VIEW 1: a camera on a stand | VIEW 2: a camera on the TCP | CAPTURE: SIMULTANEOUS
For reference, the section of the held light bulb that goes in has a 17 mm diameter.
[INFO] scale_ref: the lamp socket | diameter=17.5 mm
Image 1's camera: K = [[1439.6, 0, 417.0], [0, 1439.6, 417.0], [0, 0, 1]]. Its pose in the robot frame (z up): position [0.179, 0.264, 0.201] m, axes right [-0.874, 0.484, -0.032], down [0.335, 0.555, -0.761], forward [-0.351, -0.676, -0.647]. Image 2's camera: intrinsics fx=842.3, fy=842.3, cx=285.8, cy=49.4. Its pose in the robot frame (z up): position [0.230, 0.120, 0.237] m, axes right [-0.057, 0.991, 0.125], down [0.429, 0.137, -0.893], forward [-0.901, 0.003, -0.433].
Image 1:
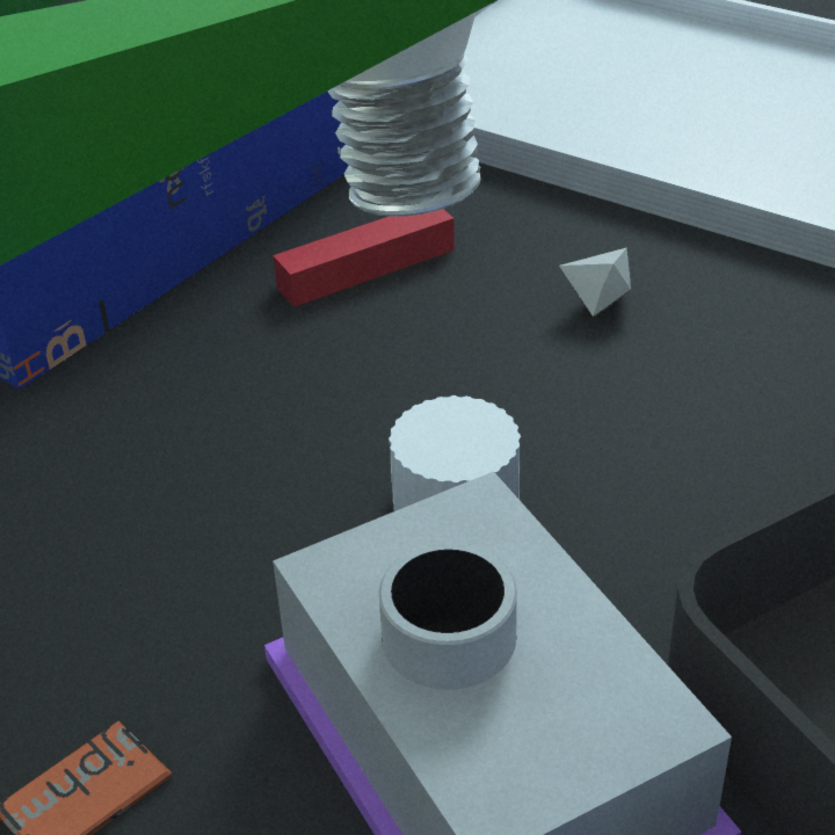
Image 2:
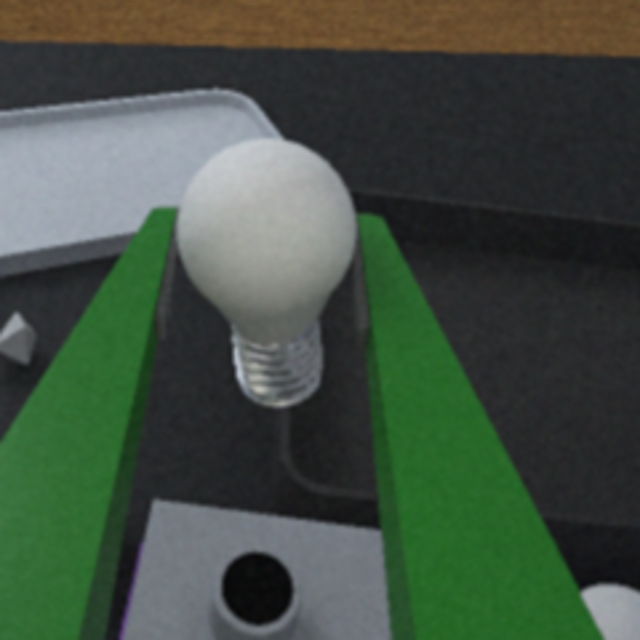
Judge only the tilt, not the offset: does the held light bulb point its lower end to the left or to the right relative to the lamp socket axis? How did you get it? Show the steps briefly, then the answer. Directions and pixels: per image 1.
Lower end at (415, 189)
10 mm back along its center line: (403, 112)
If it were straight, that would be at (412, 117)
The difference has a component of 9.2 px to the left
At about 8.39 px/mm, that's 9.2 / 8.39 = 1.1 mm
Its top leans asin(1.1 / 10) = 6° that way, so its lower end points to the right
=> Right

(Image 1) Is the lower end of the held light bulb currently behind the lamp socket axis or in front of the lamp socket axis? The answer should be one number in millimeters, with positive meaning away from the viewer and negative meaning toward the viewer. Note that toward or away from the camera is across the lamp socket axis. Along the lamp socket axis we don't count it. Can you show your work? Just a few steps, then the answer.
Image 1: lower end at (415, 189), lamp socket at (447, 589)
Image 2: lower end at (280, 374), lamp socket at (257, 587)
Let g be the gap along the axis, d the offset away from image 1's camera, and s the offset to the right in image 1
s ≈ -2.7 mm
In image 1 it looks 49.0 mm out along the axis: 0.68 g + 0.73 d + 0.01 s = 49.0
In image 2 it looks -3.0 mm across the axis (right is positive): -0.92 d + 0.39 s = -3.0
Solving: g = 69.8 mm, d = 2.1 mm
=> +2.1

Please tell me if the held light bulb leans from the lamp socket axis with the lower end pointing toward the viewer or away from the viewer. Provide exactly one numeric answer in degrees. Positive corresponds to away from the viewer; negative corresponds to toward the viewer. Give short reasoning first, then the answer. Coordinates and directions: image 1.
Lower end at (415, 189)
10 mm back along its center line: (403, 112)
If it were straight, that would be at (412, 117)
The difference has a component of 6.2 px away from the viewer
At about 4.09 px/mm, that's 6.2 / 4.09 = 1.5 mm
Its top leans asin(1.5 / 10) = 9° that way, so its lower end points toward the viewer
=> -9

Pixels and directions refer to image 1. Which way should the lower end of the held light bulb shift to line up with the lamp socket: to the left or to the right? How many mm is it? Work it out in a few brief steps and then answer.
Lower end at (415, 189), lamp socket at (447, 589)
Gap along the axis ≈ 69.9 mm
Pushed straight in, it lands at (430, 580)
Its miss has a component of 17.3 px to the left
Scale that way ≈ 6.49 px/mm
Offset = 17.3 / 6.49 = 2.7 mm
=> 2.7 mm right
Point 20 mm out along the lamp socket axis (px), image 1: (445, 495)
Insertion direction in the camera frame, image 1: [0.03, 0.76, 0.65]
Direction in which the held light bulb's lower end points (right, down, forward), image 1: [0.14, 0.84, 0.52]
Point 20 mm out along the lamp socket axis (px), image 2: (267, 532)
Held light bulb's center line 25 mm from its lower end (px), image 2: (271, 278)
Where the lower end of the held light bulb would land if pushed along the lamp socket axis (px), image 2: (243, 591)

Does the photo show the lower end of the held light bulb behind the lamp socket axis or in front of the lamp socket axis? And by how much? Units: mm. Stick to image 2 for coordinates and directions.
1.6 mm in front

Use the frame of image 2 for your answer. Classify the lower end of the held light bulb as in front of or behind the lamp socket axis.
In front
